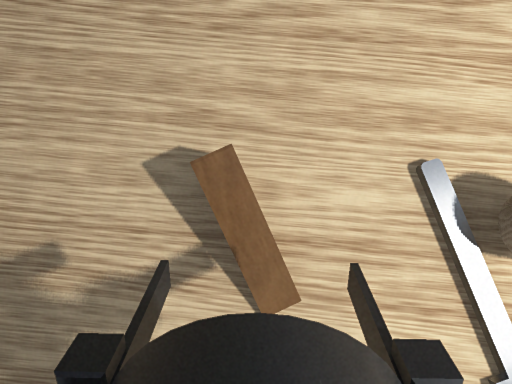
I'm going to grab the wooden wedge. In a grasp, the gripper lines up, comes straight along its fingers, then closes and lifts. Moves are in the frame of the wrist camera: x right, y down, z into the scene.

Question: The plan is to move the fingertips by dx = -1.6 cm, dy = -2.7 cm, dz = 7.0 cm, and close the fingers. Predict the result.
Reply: It's held firmly, and lifts cleanly.

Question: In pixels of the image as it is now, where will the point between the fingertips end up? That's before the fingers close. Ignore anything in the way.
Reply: (231, 205)

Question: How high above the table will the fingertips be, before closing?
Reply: 0.7 cm
